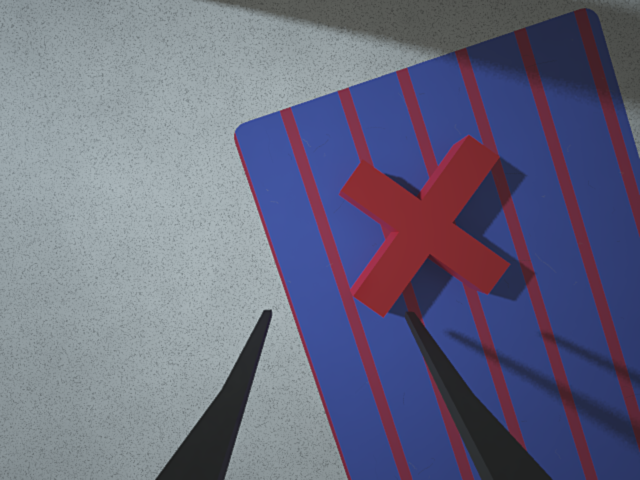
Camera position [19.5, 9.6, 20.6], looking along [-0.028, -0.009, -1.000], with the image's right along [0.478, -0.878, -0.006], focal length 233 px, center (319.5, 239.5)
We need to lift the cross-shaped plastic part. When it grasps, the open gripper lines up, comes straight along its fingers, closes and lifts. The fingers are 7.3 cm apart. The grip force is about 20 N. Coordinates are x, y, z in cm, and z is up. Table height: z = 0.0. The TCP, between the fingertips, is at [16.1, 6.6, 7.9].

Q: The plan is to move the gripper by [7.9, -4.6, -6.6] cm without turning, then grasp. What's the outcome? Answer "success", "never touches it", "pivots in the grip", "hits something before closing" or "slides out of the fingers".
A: success

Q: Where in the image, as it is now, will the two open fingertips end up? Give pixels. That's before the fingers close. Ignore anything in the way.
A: [383, 229] and [471, 230]

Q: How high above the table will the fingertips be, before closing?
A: 1.3 cm
